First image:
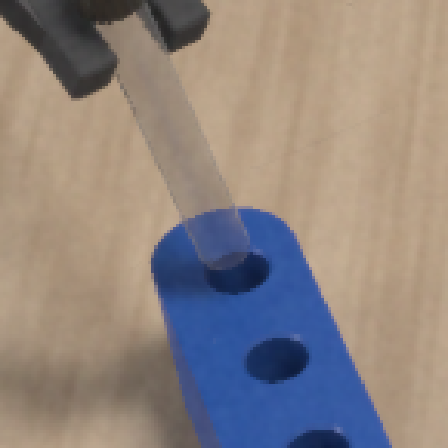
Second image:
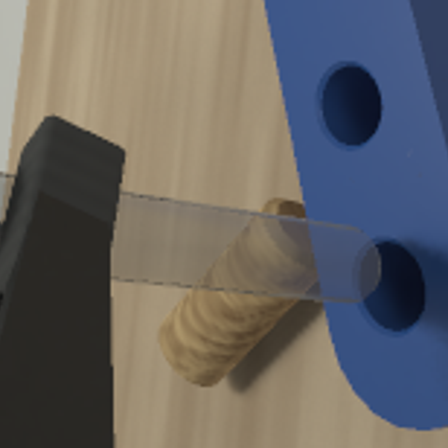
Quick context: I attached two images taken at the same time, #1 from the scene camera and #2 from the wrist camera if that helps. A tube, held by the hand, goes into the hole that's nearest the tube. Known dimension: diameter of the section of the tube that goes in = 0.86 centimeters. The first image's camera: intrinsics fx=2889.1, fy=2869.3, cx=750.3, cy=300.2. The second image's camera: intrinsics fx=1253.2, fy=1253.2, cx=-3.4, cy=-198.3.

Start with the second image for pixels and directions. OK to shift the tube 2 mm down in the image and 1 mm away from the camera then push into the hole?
Not yet. Tilt the tube's back end 4.6° down in the image and 7.6° away from the camera, pivoting on its tip. Then make that move, and push it straight in.
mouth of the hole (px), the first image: (238, 269)
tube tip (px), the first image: (225, 251)
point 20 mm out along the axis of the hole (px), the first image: (218, 181)
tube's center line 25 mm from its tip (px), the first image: (181, 152)
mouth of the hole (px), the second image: (387, 286)
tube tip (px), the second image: (352, 264)
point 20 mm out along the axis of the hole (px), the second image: (265, 290)
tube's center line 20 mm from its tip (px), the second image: (241, 250)
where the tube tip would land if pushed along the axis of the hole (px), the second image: (393, 263)
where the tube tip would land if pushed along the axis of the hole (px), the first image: (232, 281)
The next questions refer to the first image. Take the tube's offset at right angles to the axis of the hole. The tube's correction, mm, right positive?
1 mm
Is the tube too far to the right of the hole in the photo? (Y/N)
N
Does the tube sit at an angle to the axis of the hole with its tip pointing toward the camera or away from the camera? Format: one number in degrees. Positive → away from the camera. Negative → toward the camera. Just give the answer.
4.6
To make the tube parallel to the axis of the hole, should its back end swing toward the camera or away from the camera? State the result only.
away
